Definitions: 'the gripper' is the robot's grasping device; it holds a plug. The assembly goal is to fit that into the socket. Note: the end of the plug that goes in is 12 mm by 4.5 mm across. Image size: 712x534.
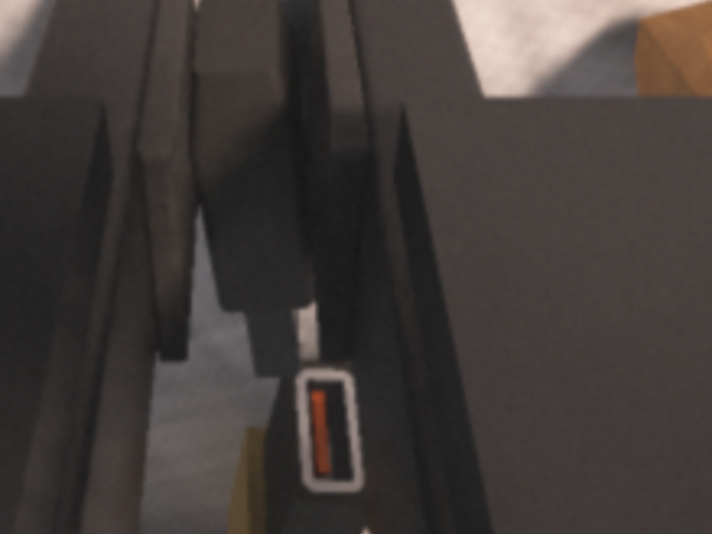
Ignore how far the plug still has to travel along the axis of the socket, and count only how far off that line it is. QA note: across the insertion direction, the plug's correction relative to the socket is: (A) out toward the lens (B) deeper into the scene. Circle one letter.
B
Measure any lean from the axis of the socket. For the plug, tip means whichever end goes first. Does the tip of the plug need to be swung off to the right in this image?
No.
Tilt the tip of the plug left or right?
Left
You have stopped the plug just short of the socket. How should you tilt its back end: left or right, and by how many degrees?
Right, 12°
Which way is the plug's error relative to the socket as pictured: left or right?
Left
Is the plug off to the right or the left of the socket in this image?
The left
